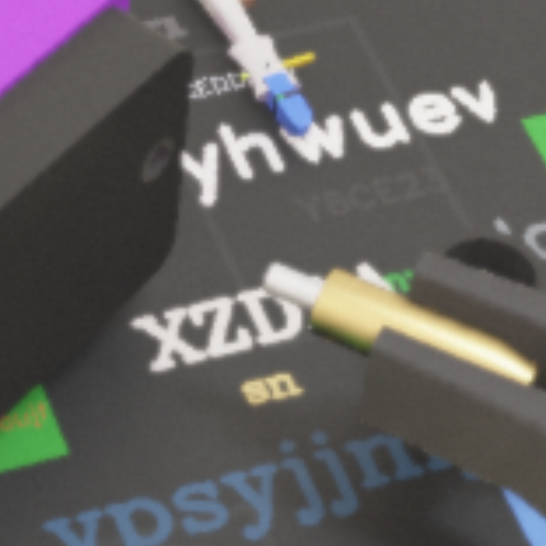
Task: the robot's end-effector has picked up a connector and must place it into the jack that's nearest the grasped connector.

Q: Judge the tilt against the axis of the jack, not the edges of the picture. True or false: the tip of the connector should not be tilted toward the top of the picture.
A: False
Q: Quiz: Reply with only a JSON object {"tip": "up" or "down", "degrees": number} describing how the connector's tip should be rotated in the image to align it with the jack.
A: {"tip": "up", "degrees": 9.9}
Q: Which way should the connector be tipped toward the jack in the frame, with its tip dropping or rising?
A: rising
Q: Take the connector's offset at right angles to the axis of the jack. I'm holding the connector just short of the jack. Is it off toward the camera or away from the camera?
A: It's off away from the camera.
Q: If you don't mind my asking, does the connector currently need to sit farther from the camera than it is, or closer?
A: closer
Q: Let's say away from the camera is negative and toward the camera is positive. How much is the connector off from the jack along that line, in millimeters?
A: -8.6 mm
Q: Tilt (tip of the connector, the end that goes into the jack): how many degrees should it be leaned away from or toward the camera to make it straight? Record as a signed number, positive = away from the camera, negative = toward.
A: 7.0°
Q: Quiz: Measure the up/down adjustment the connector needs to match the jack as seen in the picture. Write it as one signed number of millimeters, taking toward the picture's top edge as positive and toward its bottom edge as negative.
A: +6.8 mm
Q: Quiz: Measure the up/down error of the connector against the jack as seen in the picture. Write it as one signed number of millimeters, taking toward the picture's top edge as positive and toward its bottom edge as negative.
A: -6.8 mm
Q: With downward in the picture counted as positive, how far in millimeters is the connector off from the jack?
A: +6.8 mm
